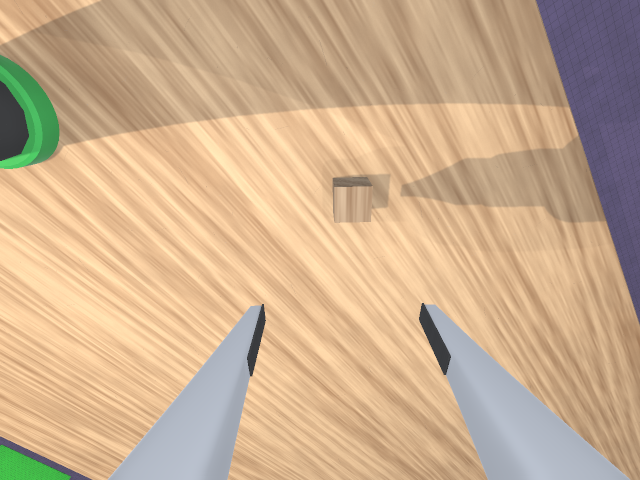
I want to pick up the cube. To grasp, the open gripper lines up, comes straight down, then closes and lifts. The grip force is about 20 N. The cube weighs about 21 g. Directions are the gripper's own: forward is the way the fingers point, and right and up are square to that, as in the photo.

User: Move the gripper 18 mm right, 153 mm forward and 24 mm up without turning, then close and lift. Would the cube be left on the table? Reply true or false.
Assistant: false
